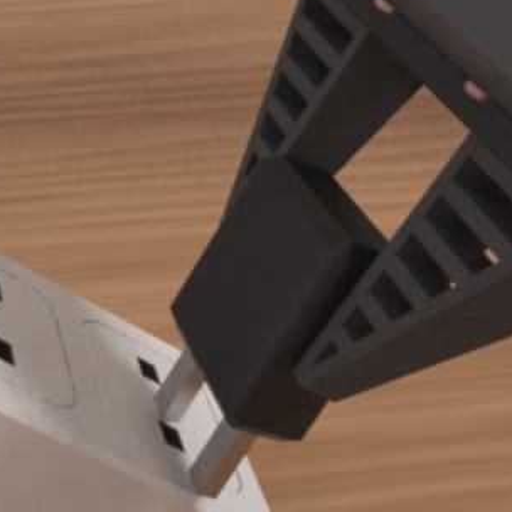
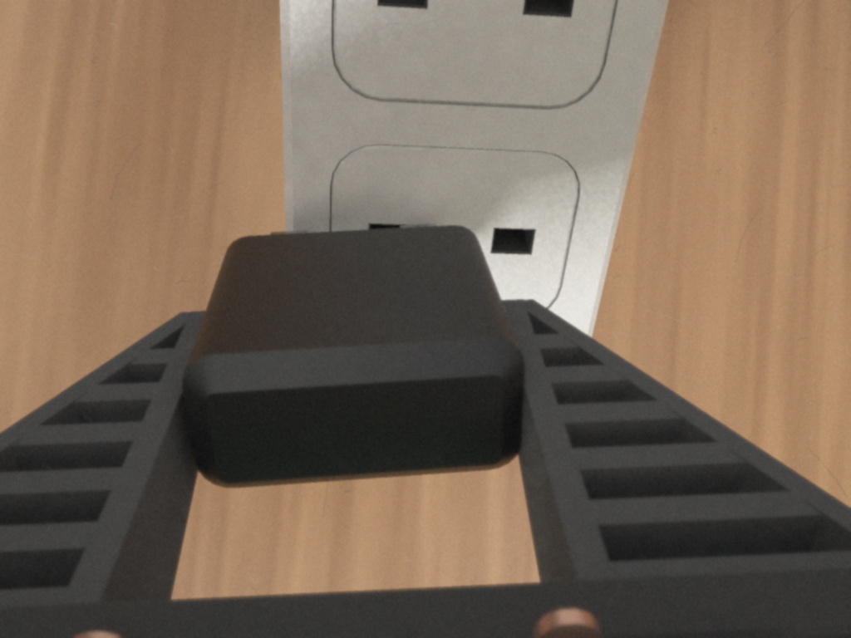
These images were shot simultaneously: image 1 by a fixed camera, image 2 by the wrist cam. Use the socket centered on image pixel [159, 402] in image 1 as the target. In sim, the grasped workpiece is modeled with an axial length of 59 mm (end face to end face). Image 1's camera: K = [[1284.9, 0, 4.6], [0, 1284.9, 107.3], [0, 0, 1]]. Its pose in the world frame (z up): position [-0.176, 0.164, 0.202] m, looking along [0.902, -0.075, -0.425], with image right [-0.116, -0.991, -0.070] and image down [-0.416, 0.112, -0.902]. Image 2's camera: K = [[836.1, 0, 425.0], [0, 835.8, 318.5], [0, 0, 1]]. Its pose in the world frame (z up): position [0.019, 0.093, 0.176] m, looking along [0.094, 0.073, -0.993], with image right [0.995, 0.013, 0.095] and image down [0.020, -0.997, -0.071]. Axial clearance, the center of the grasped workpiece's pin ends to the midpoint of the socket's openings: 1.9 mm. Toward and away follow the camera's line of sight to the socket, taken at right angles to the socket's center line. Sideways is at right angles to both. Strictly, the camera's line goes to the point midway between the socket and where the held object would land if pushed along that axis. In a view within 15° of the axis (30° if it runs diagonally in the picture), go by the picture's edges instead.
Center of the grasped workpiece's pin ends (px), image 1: [181, 448]
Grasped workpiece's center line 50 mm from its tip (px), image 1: [314, 243]
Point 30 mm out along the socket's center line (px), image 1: [248, 297]
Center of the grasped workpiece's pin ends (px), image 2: [354, 237]
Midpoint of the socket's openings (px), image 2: [451, 239]
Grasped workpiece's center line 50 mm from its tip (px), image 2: [357, 388]
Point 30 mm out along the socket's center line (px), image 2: [469, 338]
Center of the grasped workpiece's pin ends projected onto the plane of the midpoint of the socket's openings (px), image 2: [354, 232]
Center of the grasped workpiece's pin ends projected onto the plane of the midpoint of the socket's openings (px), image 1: [176, 454]
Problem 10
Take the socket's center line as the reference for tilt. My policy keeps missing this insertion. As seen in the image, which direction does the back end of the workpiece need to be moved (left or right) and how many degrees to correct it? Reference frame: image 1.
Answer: Right, 7 degrees
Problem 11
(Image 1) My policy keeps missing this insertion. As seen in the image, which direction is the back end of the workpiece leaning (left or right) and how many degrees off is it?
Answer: Left, 7 degrees
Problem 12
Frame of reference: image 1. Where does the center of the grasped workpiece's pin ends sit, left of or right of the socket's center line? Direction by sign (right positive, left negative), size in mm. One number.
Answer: 9
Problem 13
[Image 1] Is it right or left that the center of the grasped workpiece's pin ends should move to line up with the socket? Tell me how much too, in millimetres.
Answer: Left, 9 mm
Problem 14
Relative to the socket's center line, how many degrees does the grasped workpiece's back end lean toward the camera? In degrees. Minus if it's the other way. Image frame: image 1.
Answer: 4
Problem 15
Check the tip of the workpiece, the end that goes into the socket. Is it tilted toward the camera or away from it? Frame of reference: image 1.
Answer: Away from it
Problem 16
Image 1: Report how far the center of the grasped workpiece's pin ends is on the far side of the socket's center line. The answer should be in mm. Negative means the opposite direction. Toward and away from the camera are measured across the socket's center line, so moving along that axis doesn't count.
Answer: -14
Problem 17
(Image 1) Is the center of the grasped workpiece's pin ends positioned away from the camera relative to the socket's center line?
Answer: No
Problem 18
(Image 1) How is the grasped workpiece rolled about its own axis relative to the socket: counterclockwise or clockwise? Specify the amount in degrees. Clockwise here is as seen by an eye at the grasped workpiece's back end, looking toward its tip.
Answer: Counterclockwise, 5°
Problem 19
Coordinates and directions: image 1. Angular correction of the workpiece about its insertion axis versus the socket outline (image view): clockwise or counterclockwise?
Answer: clockwise
